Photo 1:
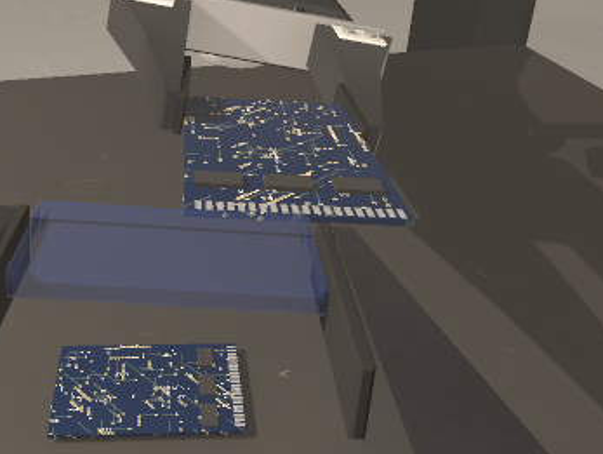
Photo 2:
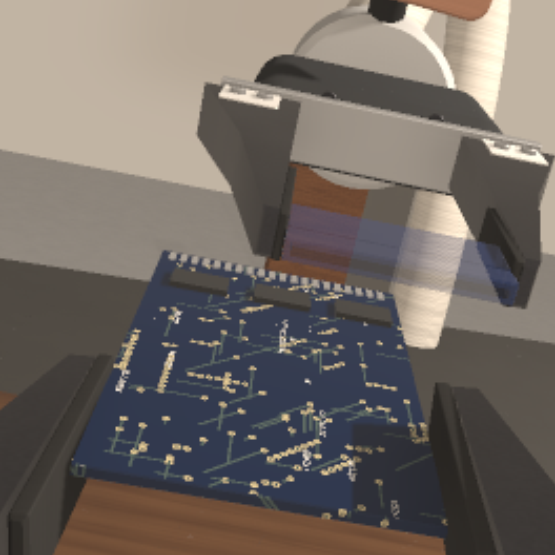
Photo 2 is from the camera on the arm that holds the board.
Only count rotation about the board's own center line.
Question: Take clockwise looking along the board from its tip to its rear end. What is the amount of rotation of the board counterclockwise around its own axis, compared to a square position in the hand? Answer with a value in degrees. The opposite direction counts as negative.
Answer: 7.1
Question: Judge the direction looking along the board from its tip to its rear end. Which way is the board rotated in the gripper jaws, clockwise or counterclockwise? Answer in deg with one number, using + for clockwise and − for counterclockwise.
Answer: -7.1
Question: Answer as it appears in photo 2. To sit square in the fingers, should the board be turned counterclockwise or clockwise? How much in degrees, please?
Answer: counterclockwise, 7.1°
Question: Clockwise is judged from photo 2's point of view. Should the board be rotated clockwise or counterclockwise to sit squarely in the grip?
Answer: counterclockwise
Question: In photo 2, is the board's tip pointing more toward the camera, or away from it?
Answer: away
